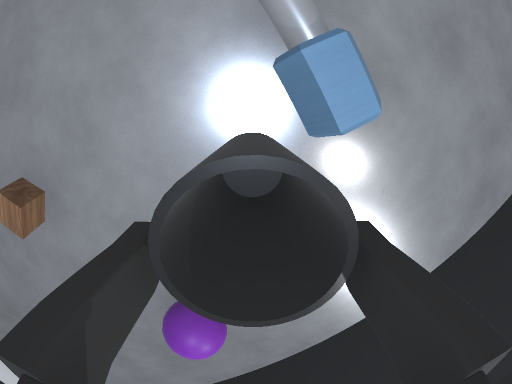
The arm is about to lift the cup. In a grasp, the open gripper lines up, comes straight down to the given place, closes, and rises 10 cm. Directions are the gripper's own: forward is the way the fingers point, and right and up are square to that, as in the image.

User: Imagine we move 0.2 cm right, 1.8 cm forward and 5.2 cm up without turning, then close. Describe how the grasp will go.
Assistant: A finger catches its edge, and pushes it aside.

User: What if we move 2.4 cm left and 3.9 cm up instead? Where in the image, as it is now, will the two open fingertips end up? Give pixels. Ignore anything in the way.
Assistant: (91, 154) and (291, 149)

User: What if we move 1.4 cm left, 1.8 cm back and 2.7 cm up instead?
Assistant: (91, 204) and (331, 205)
